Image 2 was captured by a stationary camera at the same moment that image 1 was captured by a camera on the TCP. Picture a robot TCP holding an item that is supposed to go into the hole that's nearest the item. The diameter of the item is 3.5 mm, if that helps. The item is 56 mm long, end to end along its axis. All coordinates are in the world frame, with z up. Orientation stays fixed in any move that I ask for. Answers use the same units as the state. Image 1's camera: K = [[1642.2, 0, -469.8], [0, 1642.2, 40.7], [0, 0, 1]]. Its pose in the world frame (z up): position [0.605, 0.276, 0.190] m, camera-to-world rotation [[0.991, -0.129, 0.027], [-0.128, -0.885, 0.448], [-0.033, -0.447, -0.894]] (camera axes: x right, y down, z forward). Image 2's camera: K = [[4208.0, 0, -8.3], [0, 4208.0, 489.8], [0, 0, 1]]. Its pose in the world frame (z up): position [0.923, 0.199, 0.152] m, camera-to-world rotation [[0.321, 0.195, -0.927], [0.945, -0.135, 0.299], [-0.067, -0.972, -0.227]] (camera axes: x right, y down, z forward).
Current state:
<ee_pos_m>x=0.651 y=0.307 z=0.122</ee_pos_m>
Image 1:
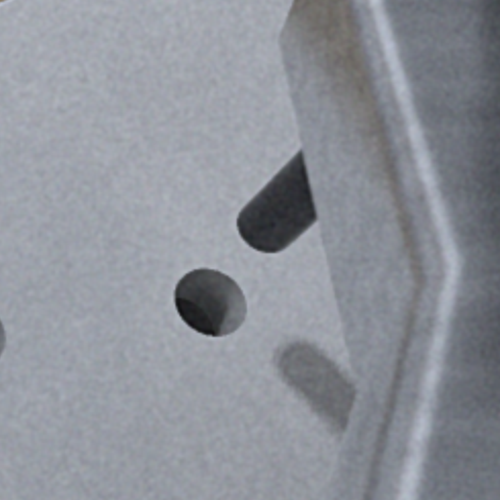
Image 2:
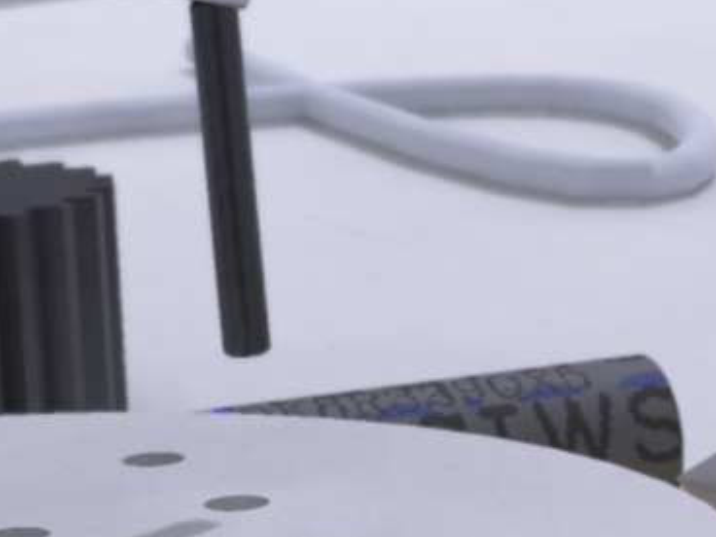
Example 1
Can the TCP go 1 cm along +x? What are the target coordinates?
x=0.661 y=0.307 z=0.122
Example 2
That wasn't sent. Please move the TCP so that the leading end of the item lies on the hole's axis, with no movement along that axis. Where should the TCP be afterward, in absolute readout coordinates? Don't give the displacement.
x=0.651 y=0.306 z=0.122
